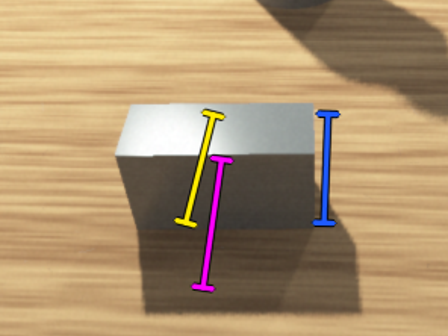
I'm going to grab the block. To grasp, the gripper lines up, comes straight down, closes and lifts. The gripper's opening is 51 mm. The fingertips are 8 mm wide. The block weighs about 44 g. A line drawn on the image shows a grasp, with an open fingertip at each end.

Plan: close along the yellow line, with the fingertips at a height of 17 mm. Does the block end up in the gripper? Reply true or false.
true
